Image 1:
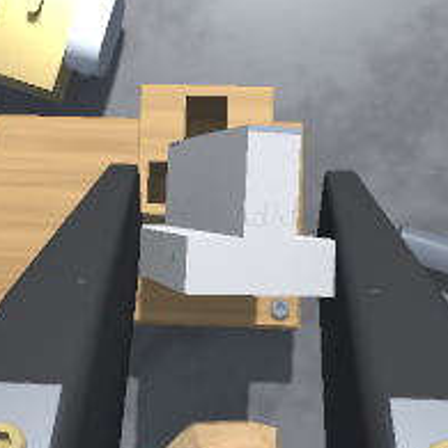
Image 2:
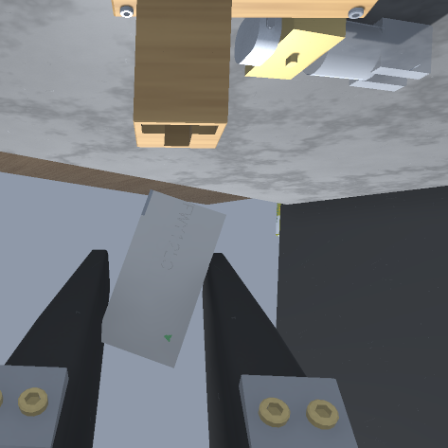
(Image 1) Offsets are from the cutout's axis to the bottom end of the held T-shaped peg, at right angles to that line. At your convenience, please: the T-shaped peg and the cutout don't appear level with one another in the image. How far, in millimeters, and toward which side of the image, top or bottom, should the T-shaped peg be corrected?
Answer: Toward the top, 17 mm
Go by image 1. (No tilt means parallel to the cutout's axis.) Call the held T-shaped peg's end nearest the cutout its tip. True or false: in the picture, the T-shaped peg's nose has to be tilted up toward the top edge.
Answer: False
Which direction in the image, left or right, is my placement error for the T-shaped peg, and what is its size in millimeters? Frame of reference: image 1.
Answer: Left, 3 mm
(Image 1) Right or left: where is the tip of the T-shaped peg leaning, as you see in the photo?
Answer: left
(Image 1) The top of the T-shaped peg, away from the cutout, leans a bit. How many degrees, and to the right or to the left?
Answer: 17° to the right
